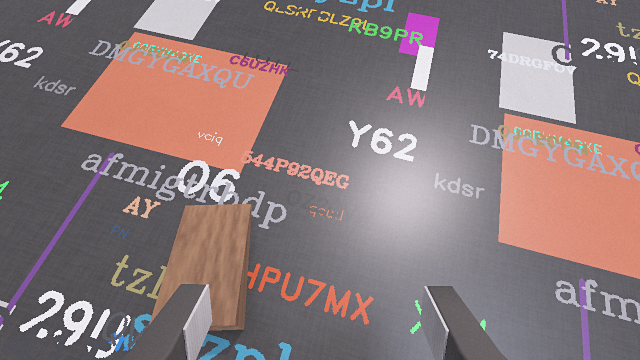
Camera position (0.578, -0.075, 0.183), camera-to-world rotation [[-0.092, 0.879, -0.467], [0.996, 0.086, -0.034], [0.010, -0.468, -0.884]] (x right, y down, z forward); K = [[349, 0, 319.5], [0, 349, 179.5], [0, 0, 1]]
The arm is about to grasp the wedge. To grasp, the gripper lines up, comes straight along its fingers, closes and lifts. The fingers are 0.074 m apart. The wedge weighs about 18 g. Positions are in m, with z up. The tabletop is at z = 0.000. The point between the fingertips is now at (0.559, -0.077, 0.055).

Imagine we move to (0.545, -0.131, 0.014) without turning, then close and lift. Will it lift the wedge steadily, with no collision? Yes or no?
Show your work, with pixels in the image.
Open fingertips: (128, 274) and (284, 275)
Their height above the table: 0.014 m
Way in: clear.
The fingers overlap it by 0.016 m from their tips.
Width at the pads: 0.036 m
Once gripped, the pads press on it head-on.
Weight: about 18 g
Center of mass: (207, 276)
The pads can hold that.
Answer: Yes

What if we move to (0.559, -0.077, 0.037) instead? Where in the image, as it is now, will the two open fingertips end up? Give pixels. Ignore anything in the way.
(222, 310) and (409, 311)

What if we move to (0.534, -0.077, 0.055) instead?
(226, 234) and (418, 236)
